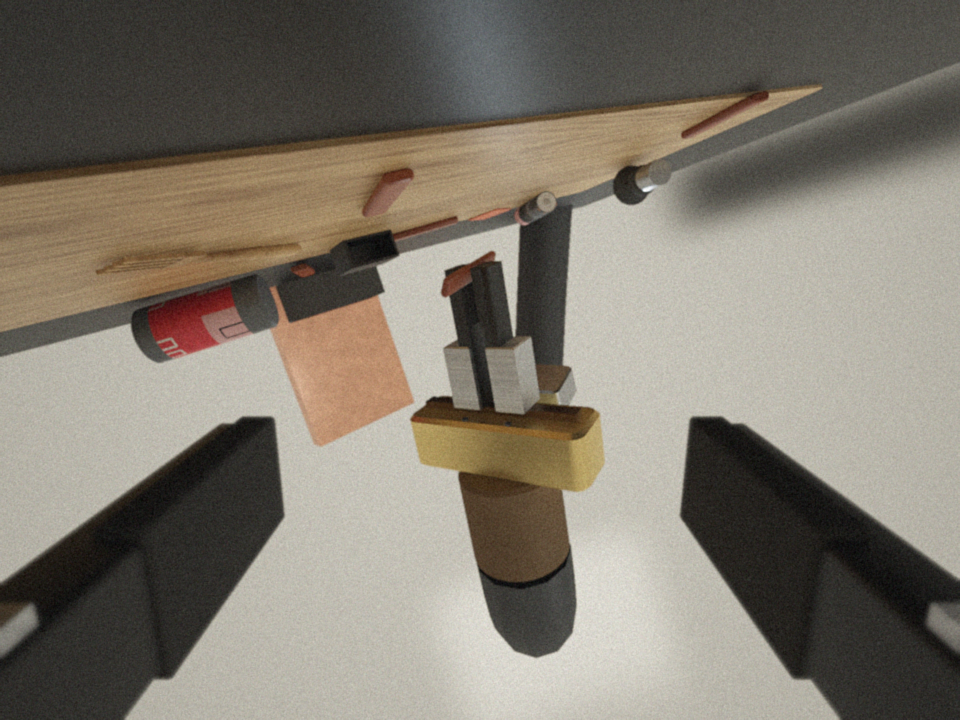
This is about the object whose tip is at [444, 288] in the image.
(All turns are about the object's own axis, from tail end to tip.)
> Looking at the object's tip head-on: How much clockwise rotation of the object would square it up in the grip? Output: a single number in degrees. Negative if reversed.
-29

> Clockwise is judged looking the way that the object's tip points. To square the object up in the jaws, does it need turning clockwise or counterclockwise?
clockwise

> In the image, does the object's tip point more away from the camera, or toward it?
toward
